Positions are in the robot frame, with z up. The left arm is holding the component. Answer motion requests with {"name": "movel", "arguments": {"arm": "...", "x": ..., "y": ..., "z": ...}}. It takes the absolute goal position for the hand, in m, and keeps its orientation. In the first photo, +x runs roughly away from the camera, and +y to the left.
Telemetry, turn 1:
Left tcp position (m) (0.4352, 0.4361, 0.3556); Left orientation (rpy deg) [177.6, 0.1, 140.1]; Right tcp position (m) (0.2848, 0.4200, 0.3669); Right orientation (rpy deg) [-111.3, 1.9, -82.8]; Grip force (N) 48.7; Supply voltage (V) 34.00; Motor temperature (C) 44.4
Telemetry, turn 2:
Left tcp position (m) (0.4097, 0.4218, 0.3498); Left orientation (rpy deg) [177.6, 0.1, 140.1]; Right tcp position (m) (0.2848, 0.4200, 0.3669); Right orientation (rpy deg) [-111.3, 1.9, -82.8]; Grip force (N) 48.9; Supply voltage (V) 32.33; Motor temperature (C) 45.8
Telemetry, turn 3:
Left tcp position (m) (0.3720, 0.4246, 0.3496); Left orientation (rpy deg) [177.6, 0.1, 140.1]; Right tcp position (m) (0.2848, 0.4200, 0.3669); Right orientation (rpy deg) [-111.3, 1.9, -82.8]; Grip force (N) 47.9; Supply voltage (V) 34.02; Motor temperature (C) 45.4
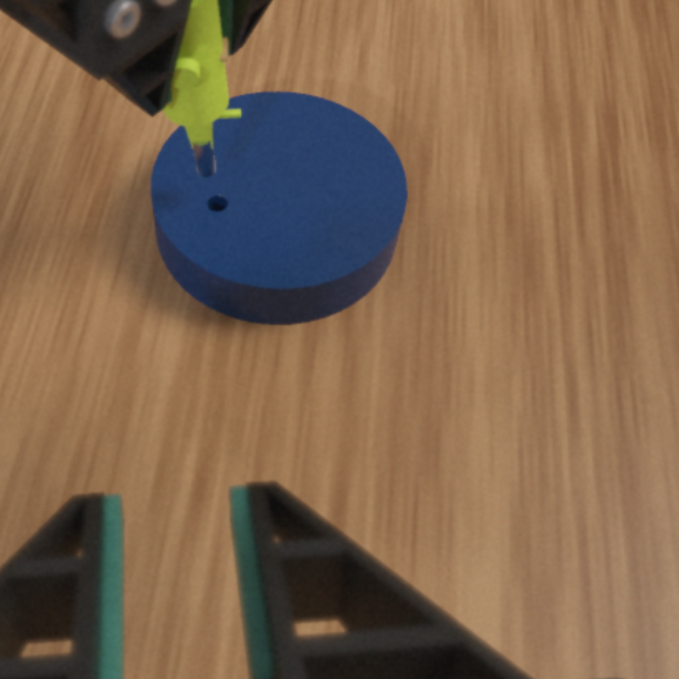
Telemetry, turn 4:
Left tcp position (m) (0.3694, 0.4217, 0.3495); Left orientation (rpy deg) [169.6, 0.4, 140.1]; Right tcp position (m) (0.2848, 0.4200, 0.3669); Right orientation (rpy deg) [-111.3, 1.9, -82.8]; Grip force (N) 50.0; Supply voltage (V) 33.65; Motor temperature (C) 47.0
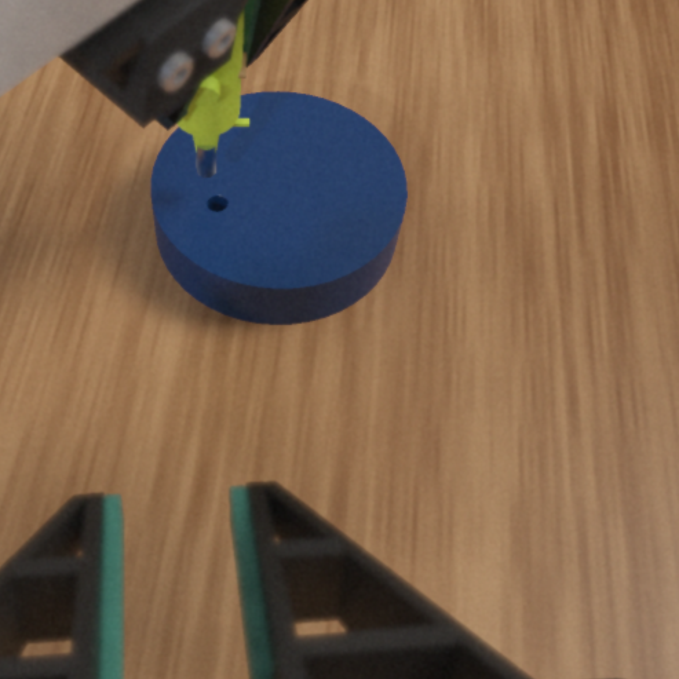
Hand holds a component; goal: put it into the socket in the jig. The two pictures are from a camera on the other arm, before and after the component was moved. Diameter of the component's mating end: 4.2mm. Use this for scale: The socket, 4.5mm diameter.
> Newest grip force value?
50.0 N

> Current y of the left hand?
0.4217 m

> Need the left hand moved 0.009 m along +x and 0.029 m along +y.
{"name": "movel", "arguments": {"arm": "left", "x": 0.3784, "y": 0.4507, "z": 0.3495}}
